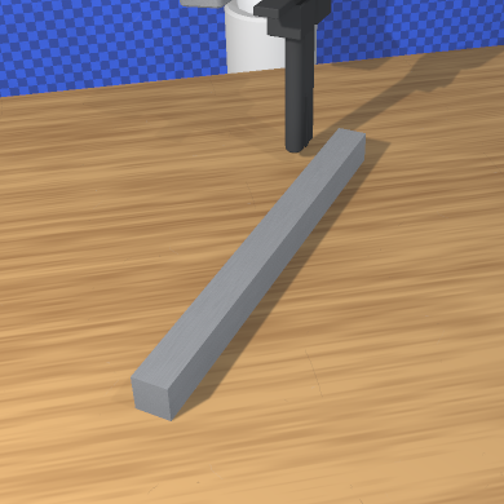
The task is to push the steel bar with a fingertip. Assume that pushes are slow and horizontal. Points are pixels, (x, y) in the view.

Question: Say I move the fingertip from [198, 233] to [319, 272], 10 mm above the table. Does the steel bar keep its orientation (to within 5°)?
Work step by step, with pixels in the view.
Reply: In the view, it goes mostly right.
The center of mass is at [271, 246].
The push's line passes below the center of mass.
Pushing right, below the center of mass, turns it counterclockwise.
Answer: No.
